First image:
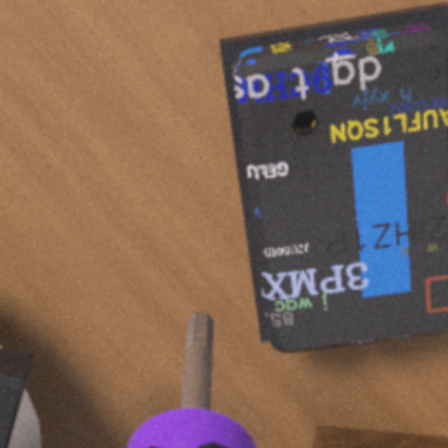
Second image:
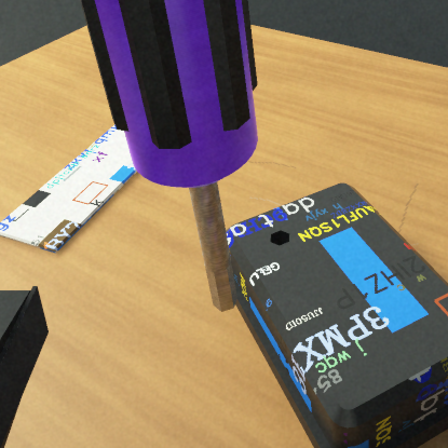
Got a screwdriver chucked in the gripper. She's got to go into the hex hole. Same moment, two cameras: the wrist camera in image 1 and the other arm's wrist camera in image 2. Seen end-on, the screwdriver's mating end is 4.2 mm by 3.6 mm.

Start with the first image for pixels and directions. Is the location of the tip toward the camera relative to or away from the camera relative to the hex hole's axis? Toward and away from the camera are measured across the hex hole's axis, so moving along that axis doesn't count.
away

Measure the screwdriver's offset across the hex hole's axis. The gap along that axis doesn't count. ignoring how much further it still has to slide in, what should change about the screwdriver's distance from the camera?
make it closer

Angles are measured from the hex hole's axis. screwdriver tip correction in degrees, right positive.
-2

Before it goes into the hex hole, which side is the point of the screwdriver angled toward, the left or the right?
It's angled toward the right.

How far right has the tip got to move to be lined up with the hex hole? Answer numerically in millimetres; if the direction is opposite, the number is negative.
+20.8

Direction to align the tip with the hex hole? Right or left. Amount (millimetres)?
right, 20.8 mm

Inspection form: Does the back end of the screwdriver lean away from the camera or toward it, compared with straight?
The back end leans 4° away from the camera.

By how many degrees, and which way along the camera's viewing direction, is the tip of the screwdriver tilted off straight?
4° toward the camera

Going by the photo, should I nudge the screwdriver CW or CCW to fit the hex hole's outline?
Nudge it 9° CCW.

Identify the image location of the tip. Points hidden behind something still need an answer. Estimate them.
(201, 320)

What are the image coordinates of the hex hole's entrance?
(305, 123)

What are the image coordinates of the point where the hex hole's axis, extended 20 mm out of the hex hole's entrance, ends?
(319, 161)

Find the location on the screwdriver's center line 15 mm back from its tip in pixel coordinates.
(197, 374)

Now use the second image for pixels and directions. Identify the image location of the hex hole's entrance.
(280, 237)

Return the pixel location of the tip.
(225, 302)

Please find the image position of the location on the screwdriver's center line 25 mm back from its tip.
(204, 192)

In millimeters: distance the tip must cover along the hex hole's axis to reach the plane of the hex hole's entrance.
16.3 mm

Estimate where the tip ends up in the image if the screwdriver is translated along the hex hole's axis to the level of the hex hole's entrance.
(236, 366)

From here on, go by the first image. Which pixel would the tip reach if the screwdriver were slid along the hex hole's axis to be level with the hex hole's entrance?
(201, 278)

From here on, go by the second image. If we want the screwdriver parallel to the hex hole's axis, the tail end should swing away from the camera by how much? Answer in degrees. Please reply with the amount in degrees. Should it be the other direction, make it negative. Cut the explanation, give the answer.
+5

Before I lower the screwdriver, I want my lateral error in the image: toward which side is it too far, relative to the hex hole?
The left.
